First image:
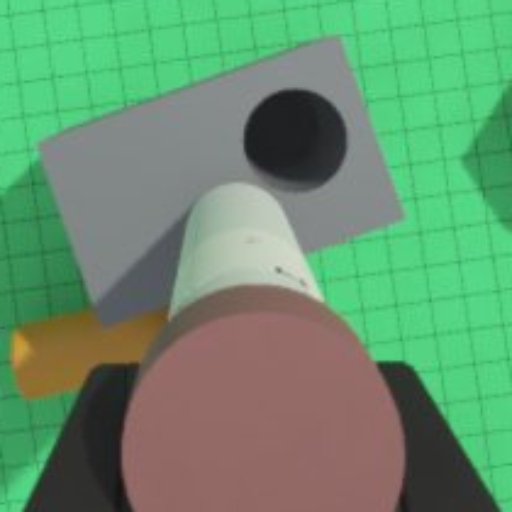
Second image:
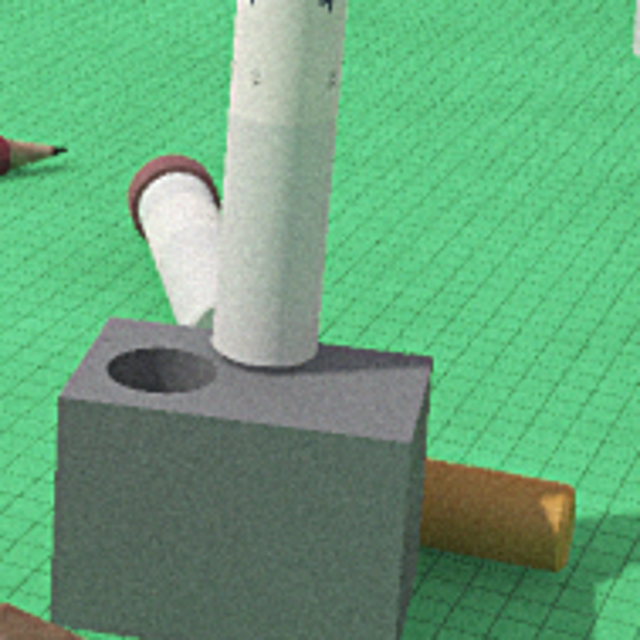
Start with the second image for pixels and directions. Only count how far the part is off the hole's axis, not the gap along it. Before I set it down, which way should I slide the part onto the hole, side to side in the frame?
Left

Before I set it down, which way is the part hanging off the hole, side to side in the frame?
Right

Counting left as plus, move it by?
24.3 mm

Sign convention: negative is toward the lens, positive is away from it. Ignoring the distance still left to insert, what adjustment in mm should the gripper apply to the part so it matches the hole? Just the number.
-12.7

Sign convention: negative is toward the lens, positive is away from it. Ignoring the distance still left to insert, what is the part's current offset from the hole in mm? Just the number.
12.7

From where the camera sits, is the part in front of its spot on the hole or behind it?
behind
